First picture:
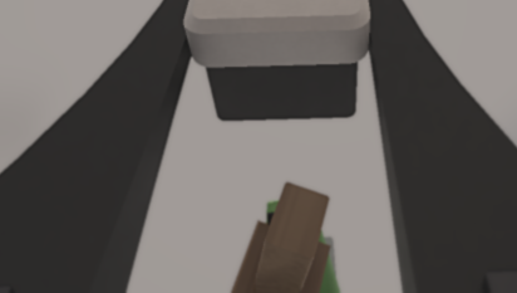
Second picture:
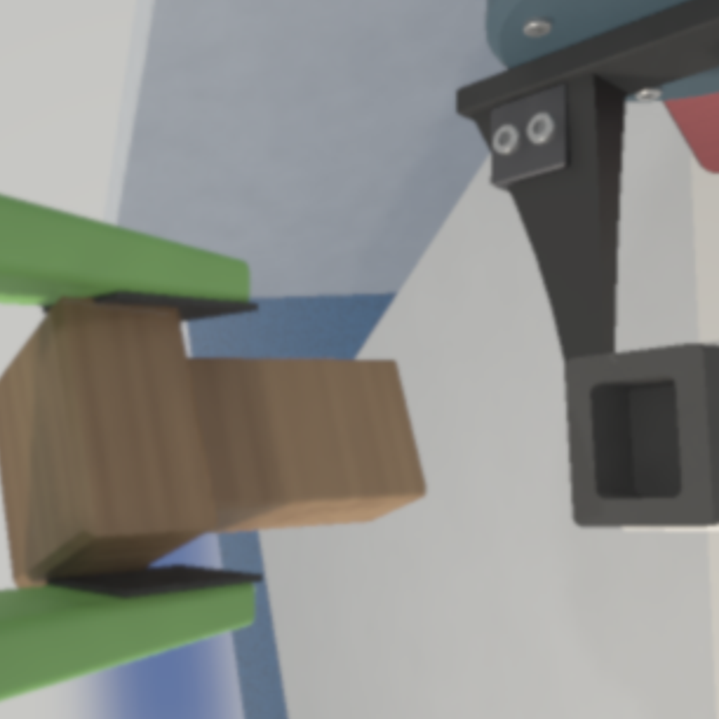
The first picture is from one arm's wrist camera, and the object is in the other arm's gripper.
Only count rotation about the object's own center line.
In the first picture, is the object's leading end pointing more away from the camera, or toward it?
Toward
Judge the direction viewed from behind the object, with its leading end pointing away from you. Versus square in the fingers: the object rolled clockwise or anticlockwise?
Anticlockwise
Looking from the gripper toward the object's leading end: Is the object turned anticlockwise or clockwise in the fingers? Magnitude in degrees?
Anticlockwise, 18 deg
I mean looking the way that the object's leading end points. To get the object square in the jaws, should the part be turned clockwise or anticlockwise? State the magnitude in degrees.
Clockwise, 18 deg
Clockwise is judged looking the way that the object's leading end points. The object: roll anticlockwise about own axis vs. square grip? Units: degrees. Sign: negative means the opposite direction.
18
